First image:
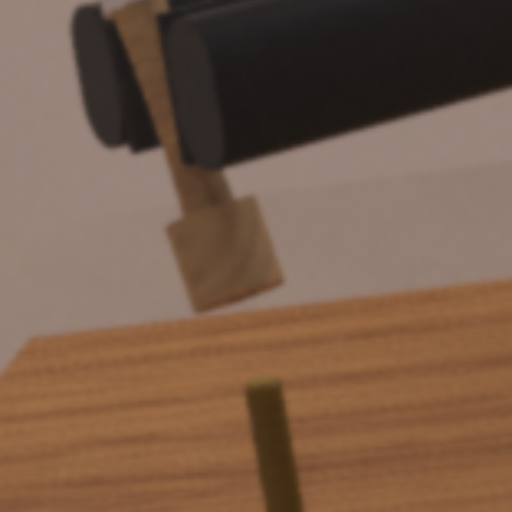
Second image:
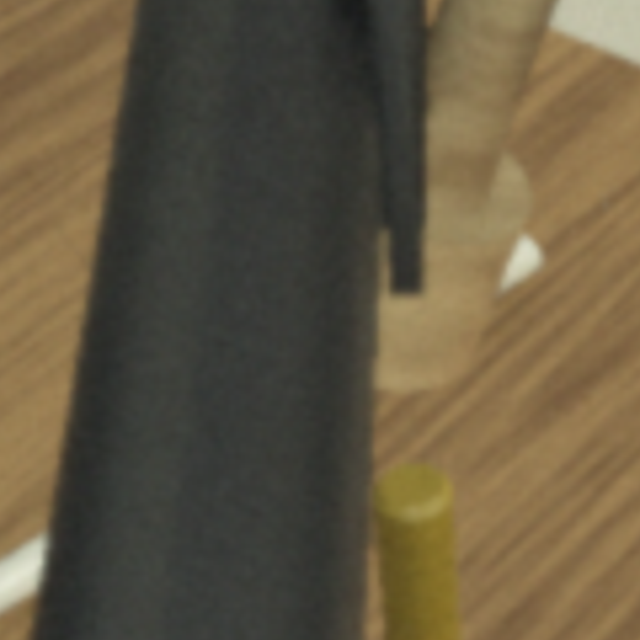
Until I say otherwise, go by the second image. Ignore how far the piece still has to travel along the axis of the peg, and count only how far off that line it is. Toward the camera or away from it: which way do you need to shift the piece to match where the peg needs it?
Toward
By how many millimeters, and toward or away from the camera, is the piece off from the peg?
2.3 mm away from the camera.
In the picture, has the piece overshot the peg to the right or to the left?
It has overshot to the left.
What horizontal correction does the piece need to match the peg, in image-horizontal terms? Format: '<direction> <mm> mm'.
right 1.8 mm
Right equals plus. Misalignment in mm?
-1.8 mm
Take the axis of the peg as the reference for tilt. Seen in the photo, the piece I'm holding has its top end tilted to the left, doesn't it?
No
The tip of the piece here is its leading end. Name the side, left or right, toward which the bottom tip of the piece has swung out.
left
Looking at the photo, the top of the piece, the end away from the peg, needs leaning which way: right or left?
left
